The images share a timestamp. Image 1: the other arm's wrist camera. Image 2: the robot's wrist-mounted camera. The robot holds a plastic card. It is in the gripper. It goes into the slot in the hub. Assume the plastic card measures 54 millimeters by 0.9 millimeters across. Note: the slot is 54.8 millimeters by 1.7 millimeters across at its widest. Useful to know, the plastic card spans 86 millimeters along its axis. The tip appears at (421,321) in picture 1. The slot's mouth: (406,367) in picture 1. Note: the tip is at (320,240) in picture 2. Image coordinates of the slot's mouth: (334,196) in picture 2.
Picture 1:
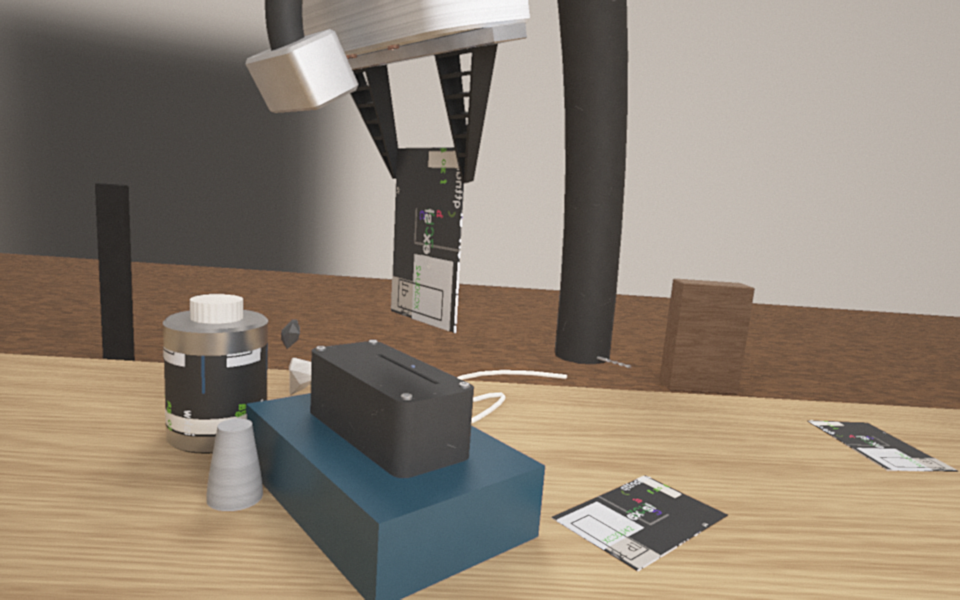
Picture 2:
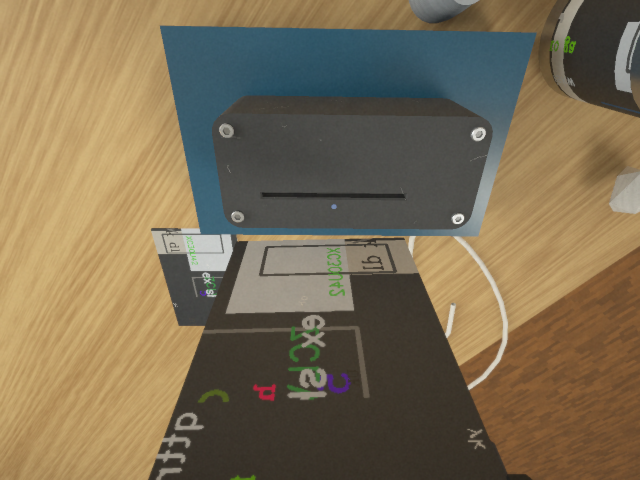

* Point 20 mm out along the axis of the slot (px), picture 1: (408,330)
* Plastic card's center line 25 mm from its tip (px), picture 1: (423,272)
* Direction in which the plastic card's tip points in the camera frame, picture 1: [-0.06, 0.98, 0.18]
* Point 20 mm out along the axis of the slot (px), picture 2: (336,221)
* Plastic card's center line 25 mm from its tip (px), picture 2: (321,289)
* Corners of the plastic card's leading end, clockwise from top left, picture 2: (240,240), (399,237), (399,239), (241,243)
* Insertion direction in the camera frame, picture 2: [-0.01, -0.52, 0.85]
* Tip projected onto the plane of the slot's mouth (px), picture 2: (320,205)
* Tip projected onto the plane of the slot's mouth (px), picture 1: (418,369)
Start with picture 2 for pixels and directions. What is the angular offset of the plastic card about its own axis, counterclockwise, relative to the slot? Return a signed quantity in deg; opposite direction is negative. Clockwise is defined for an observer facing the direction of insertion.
2
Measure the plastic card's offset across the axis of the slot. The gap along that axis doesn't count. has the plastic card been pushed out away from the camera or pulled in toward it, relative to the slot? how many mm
pushed out away from the camera, 3.7 mm
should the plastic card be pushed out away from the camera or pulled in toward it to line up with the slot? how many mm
pulled in toward the camera, 3.7 mm
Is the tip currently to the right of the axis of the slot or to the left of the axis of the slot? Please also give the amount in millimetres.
5.6 mm left
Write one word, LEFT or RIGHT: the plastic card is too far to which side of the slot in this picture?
LEFT
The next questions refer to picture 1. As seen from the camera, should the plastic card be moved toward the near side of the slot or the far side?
far
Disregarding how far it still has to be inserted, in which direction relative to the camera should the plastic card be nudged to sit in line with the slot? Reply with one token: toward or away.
away
